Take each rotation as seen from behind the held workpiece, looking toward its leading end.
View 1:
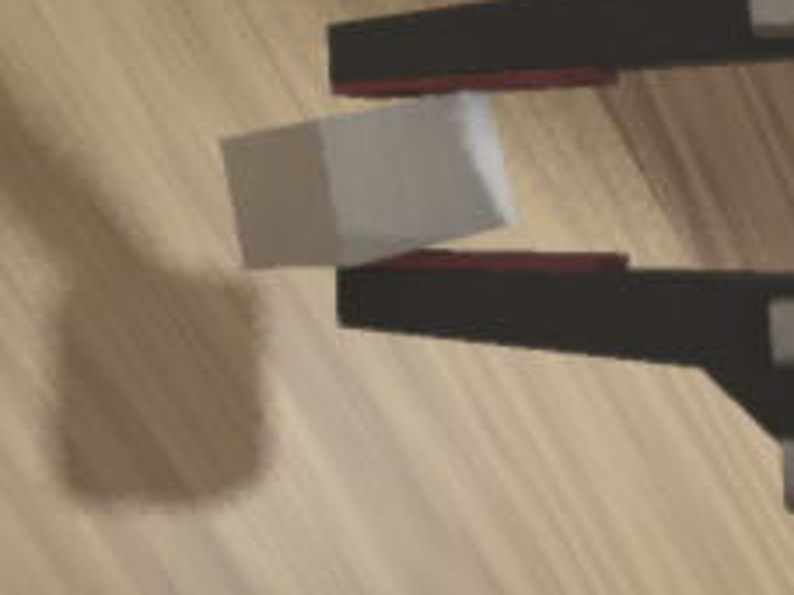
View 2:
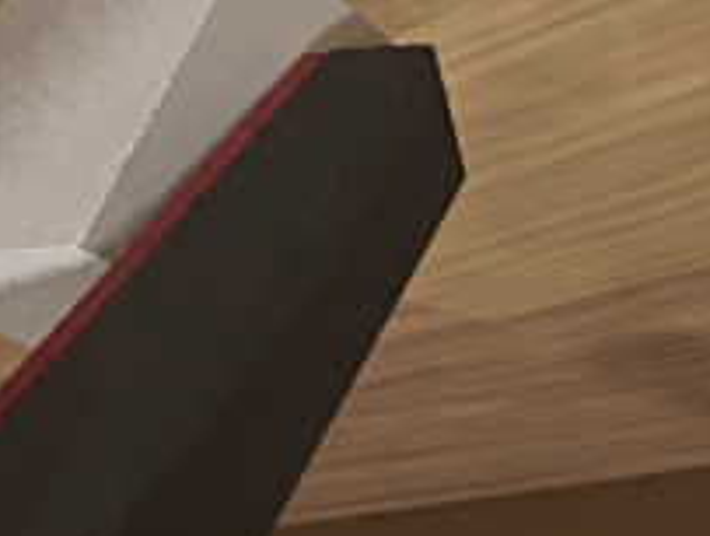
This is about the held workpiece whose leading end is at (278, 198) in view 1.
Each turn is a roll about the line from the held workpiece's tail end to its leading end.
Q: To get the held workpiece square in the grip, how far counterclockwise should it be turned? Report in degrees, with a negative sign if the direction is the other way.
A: 4
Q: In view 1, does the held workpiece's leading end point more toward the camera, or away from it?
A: toward
